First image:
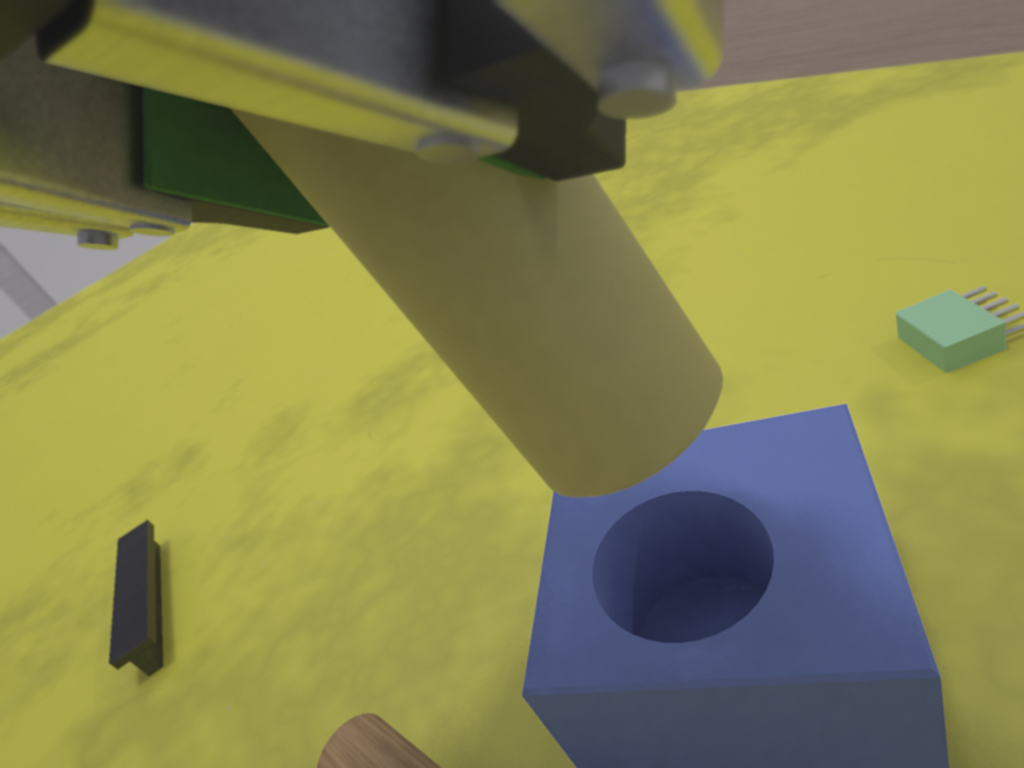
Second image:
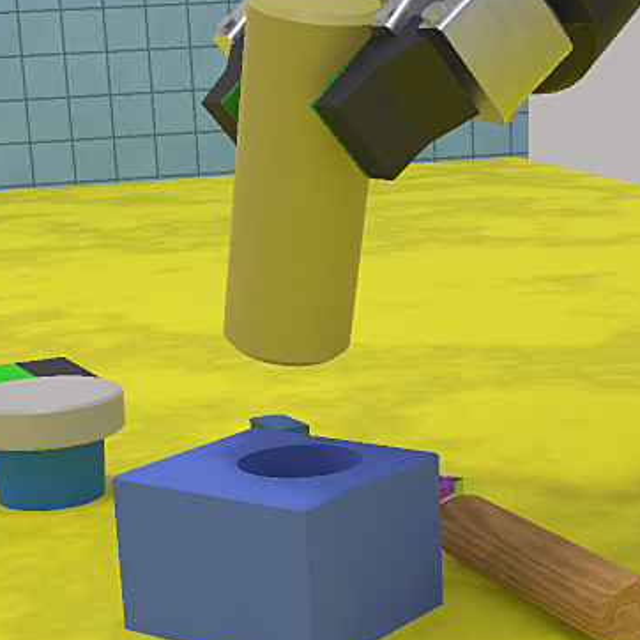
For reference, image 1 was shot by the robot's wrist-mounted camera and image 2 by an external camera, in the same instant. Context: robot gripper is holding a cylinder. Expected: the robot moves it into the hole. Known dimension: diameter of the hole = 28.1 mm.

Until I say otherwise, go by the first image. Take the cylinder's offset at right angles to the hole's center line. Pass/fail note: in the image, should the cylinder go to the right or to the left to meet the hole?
To the left
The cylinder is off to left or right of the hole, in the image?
Right
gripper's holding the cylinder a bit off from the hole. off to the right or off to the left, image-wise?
to the right
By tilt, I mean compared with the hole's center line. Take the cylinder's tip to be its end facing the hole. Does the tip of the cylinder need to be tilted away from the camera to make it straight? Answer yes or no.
yes
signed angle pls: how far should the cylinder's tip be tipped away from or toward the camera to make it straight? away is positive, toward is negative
+10.4°
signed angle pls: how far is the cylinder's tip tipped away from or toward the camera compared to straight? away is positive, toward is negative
-10.4°
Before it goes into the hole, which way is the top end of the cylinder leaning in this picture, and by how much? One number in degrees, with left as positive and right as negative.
12.6°
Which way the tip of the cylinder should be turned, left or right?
It should be turned to the left.
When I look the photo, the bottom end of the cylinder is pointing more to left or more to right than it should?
right
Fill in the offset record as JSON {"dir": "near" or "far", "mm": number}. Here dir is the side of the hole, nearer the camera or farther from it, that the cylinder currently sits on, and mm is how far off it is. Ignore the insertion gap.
{"dir": "far", "mm": 0.9}
